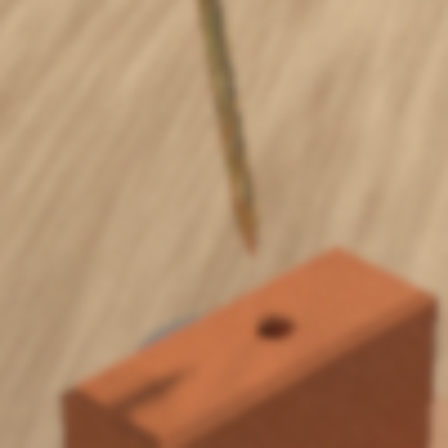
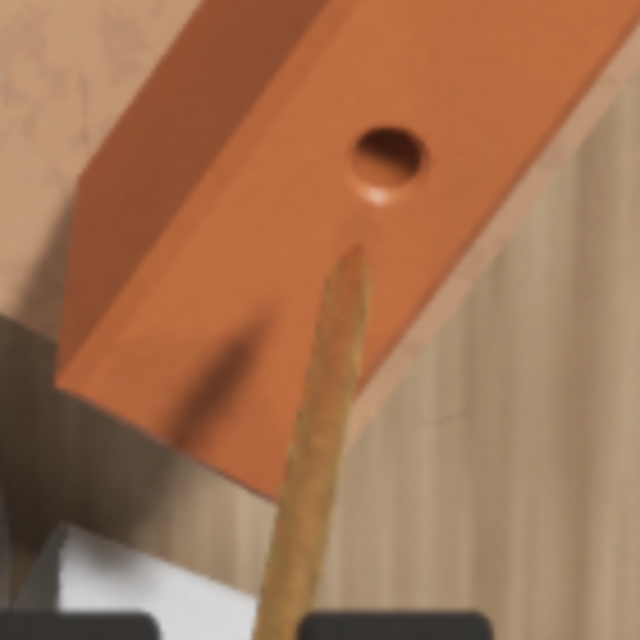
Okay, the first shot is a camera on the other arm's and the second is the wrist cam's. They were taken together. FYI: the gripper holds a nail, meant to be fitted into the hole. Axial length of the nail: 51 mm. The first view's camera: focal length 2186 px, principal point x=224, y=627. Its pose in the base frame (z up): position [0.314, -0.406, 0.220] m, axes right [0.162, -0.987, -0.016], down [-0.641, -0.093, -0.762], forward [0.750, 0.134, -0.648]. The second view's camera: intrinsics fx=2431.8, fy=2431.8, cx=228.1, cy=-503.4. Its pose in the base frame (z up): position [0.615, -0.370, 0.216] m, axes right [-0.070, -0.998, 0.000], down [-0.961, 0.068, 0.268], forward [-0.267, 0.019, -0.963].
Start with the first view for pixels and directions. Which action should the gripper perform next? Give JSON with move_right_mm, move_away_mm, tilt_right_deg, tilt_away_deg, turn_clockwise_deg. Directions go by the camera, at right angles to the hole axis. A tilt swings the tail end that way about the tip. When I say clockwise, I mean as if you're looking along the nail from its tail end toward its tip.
{"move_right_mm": 2.3, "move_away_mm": -0.7, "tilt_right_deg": 8, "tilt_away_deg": -3, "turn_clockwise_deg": 0}

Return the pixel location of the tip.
x=253, y=256

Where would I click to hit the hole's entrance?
x=273, y=327

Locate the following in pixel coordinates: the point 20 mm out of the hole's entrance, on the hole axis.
x=272, y=176

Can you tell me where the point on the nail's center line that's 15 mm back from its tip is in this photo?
x=232, y=138

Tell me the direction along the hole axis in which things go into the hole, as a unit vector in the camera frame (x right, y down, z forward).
[0.02, 0.76, 0.65]

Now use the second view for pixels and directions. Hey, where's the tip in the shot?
x=356, y=244

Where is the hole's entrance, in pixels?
x=386, y=164

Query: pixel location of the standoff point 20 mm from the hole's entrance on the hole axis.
x=409, y=356

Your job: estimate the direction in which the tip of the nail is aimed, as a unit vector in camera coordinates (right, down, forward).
[0.15, -0.25, 0.96]

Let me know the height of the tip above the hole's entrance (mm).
9

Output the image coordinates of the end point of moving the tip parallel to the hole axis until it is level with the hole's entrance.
x=349, y=162

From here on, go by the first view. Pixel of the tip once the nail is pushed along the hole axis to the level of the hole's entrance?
x=254, y=324
